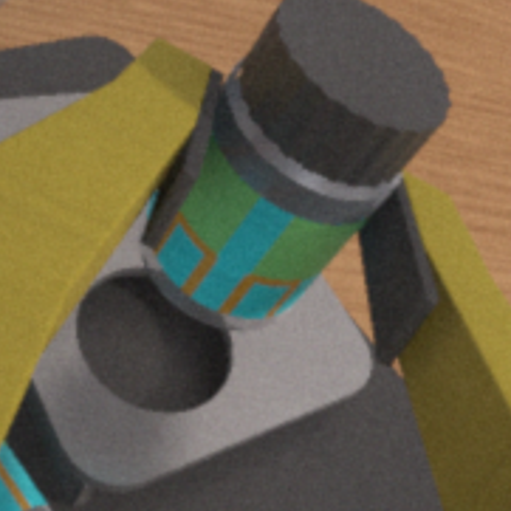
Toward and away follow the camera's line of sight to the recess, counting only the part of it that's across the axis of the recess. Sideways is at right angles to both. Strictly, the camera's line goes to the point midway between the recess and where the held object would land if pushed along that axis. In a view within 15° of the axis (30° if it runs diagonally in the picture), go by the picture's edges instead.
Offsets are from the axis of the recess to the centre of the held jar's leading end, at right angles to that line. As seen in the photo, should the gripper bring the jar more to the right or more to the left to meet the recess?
It should bring it more to the left.

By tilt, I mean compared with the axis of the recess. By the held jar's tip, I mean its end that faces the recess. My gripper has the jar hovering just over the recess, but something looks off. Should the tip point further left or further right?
Further right.

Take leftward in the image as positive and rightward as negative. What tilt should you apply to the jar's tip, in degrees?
-1.8°

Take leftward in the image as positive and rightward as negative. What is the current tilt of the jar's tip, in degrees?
1.8°
